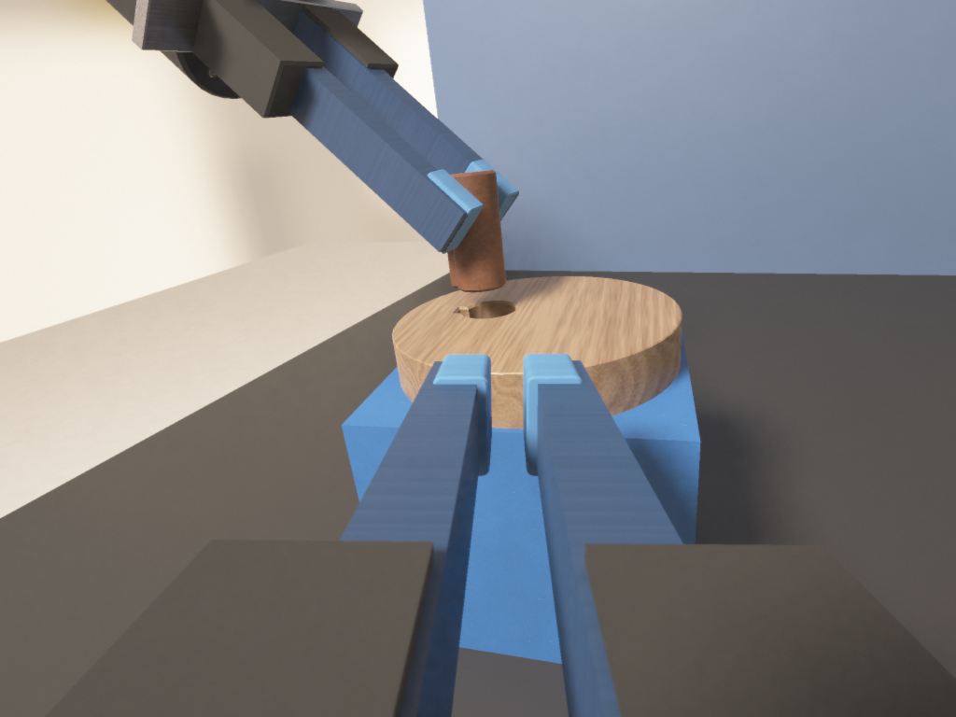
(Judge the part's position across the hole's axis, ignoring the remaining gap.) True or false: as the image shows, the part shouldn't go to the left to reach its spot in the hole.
True
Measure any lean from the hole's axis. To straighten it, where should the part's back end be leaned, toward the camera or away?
It should be leaned toward the camera.
